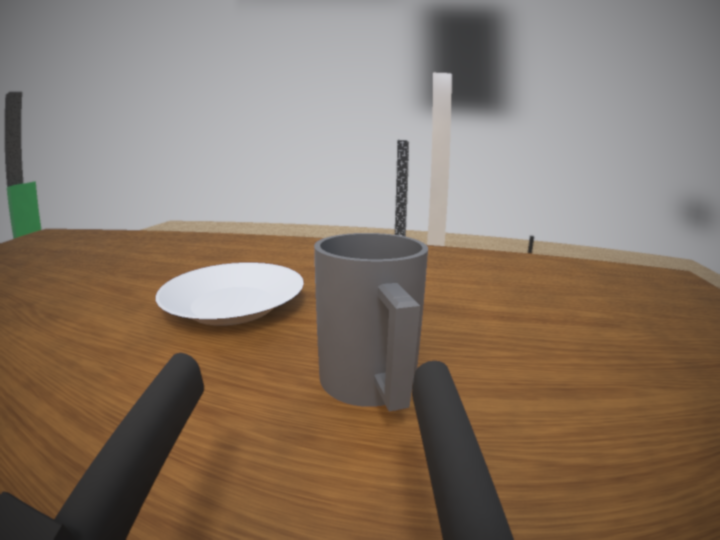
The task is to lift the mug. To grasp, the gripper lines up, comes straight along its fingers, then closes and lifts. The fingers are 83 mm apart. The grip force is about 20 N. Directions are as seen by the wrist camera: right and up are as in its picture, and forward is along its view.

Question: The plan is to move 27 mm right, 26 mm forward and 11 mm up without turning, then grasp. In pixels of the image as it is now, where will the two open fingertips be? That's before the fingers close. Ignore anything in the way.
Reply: (279, 339) and (461, 340)

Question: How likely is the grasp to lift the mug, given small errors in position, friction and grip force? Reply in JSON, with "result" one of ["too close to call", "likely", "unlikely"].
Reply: {"result": "unlikely"}

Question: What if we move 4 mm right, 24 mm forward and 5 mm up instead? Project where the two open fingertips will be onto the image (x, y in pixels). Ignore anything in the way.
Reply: (230, 350) and (413, 354)

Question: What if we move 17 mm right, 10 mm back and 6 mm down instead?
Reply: (235, 402) and (462, 404)
